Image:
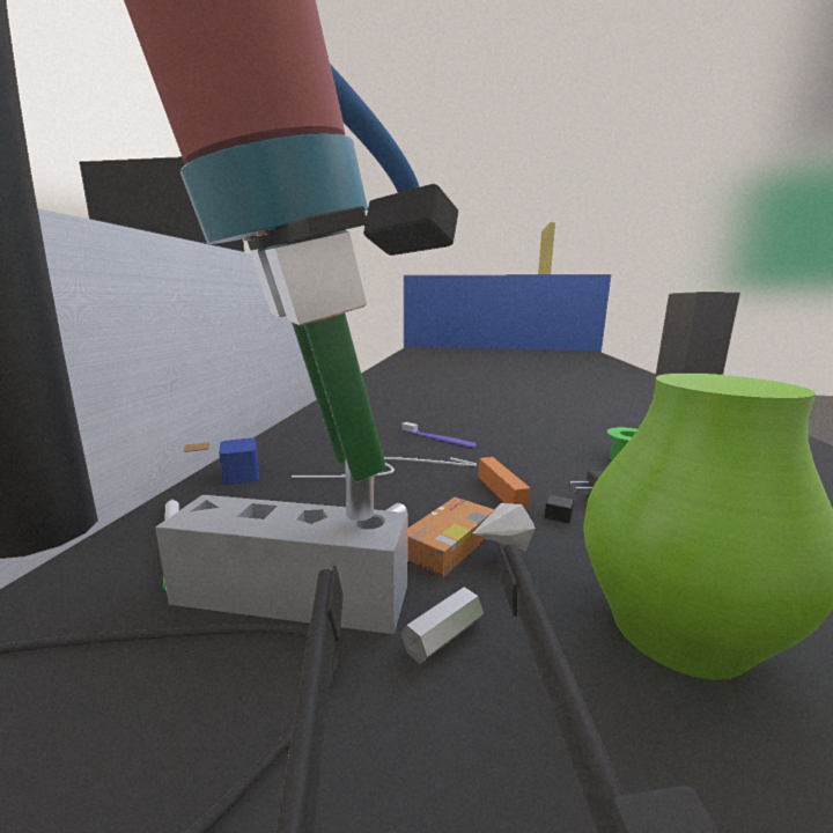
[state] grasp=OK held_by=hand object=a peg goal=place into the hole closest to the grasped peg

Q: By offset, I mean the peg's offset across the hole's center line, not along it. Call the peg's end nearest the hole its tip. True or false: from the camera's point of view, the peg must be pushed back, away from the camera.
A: True

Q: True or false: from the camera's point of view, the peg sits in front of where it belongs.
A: True

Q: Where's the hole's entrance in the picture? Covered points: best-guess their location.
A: (369, 521)

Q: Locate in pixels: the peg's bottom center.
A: (359, 513)

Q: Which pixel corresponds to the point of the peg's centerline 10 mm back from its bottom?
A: (359, 498)

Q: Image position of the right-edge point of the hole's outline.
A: (383, 520)

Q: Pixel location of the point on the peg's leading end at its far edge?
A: (359, 506)

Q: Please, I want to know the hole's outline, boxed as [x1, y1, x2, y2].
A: [355, 514, 383, 528]

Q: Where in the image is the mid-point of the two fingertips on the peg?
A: (360, 464)

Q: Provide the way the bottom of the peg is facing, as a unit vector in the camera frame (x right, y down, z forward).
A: [-0.04, 0.95, 0.31]

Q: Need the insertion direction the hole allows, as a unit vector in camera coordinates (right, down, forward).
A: [-0.01, 0.96, 0.27]

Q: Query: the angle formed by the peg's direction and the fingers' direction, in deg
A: 15

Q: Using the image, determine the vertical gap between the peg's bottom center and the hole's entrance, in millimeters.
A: 7.0

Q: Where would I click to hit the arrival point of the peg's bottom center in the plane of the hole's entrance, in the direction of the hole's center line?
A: (360, 523)

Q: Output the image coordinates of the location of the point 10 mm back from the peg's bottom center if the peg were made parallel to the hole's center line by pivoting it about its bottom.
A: (359, 497)

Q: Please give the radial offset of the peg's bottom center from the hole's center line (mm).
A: 6.3
